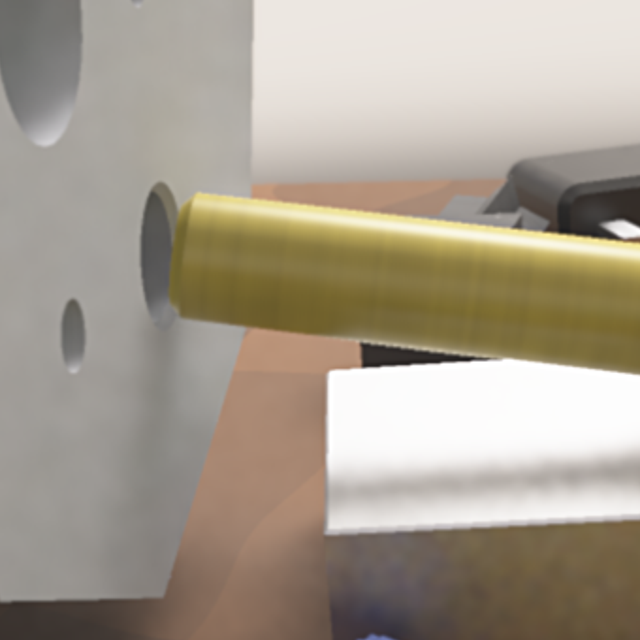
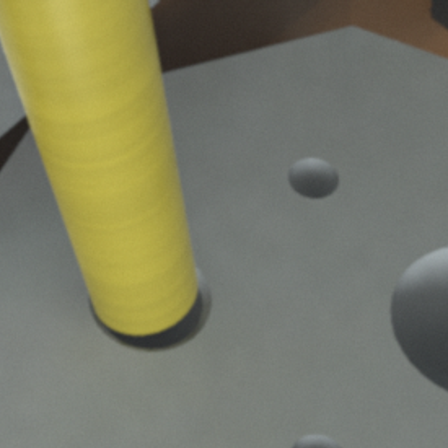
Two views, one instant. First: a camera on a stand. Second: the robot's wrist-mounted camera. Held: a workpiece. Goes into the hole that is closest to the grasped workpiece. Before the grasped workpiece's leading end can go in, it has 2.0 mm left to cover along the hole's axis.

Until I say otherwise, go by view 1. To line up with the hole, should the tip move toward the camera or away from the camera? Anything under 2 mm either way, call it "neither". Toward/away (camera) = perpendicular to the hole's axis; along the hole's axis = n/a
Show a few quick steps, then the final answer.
View 1: tip at [177, 254], hole at [162, 256]
View 2: tip at [146, 296], hole at [150, 298]
Let g be the gap along the axis, d the offset away from view 1's camera, and s the offset downward in view 1
s ≈ -0.3 mm
In view 1 it looks 2.2 mm out along the axis: 0.96 g + 0.29 d = 2.2
In view 2 it looks -0.8 mm across the axis (right is positive): -0.82 d - 0.57 s = -0.8
Solving: g = 1.9 mm, d = 1.2 mm
So: neither

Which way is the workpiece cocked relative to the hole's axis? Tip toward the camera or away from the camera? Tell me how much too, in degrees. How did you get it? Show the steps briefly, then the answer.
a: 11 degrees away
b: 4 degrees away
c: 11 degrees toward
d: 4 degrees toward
If it were straight, the workpiece would be seen about 73° from end-on
It's seen about 84° from end-on
Its tail end leans 84 - 73 = 11° away from the camera, so its tip points toward the camera
So: c

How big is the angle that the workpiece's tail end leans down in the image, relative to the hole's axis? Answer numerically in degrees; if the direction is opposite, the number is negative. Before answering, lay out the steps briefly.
Tip at [177, 254]
50 mm back along its center line: [502, 293]
If it were straight, that would be at [502, 246]
The difference has a component of 47.7 px down in the image
At about 6.67 px/mm, that's 47.7 / 6.67 = 7.2 mm
Its tail end leans asin(7.2 / 50) = 8° that way, so its tip points up in the image
So: +8
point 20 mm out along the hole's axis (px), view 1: [288, 253]
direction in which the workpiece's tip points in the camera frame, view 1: [-0.98, -0.12, 0.17]
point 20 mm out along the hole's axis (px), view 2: [159, 232]
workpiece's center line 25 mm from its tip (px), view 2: [122, 206]
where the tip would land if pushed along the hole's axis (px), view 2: [145, 301]
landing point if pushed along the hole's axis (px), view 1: [164, 254]
